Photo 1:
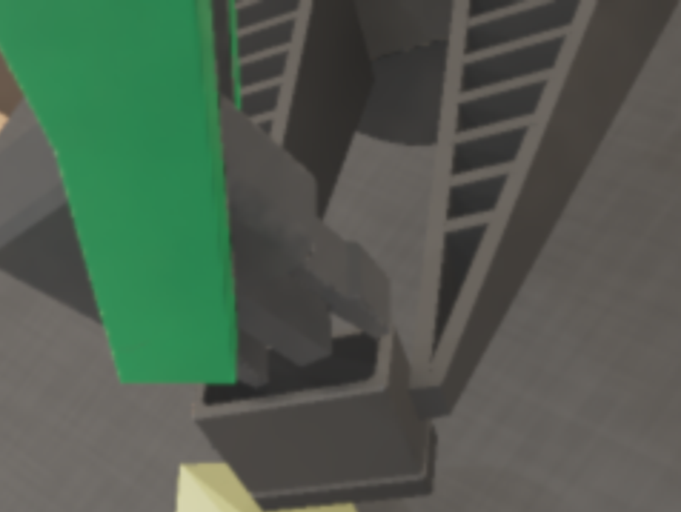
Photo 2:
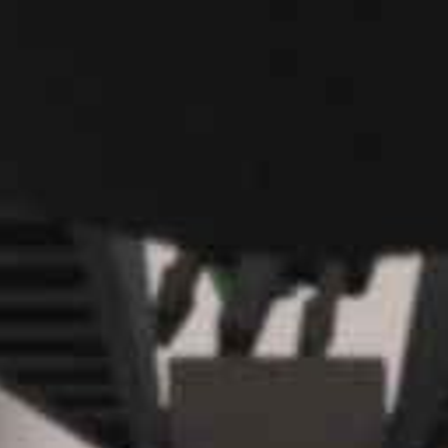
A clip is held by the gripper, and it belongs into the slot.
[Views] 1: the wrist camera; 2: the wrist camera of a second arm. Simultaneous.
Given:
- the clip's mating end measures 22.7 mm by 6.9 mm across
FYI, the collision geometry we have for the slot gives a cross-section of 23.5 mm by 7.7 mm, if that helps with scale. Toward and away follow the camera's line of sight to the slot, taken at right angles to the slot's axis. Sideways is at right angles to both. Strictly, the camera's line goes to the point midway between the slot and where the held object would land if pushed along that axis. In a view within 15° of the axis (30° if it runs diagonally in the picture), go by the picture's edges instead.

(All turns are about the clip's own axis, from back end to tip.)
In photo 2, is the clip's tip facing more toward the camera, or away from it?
toward
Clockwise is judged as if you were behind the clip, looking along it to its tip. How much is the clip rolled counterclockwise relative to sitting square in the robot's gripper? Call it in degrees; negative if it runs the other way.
-10
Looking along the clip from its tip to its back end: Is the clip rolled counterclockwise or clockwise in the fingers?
counterclockwise
